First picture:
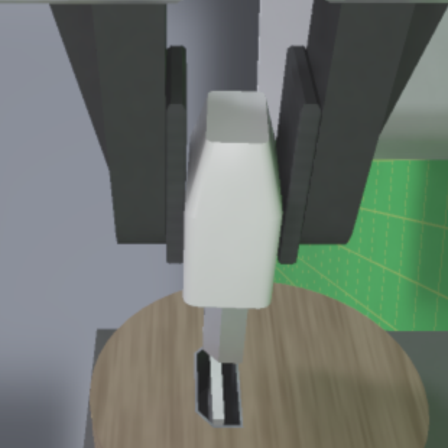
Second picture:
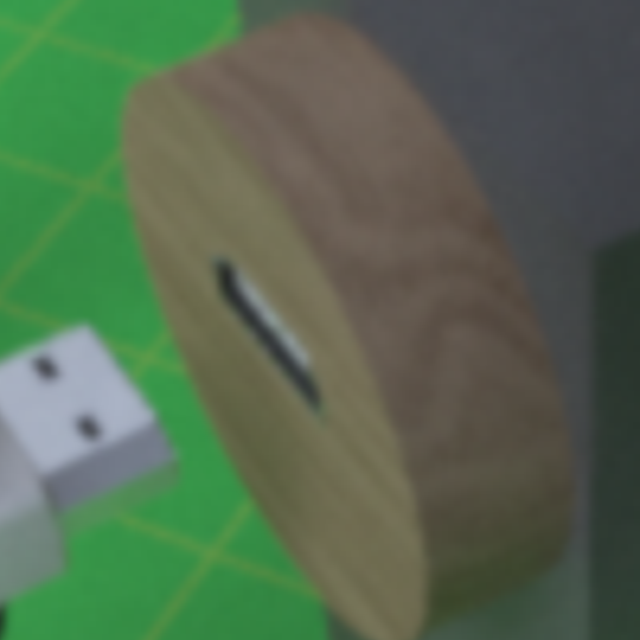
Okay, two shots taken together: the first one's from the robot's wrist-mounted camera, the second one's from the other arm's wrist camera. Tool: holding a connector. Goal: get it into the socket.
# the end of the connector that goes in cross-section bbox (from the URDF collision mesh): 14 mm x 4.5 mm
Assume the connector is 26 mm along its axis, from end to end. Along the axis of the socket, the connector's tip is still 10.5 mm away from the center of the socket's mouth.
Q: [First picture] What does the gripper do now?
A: Roll the connector 3° counterclockwise, as seen from its back end. Then slide it straight in.
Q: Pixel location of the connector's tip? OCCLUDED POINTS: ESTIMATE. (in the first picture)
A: [222, 322]
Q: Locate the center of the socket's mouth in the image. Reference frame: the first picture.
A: [217, 381]
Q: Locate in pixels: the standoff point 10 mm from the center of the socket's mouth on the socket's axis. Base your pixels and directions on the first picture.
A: [221, 325]
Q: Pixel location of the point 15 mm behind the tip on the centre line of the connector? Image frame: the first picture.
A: [229, 216]
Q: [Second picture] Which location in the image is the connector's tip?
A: [129, 393]
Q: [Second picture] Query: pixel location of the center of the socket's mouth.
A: [266, 329]
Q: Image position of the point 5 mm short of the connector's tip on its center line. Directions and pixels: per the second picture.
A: [62, 424]
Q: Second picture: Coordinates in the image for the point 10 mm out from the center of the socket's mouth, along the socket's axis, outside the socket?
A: [136, 389]
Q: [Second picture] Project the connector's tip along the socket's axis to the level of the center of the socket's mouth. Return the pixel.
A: [266, 330]
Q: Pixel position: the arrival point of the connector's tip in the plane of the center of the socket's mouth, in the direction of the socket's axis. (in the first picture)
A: [218, 382]
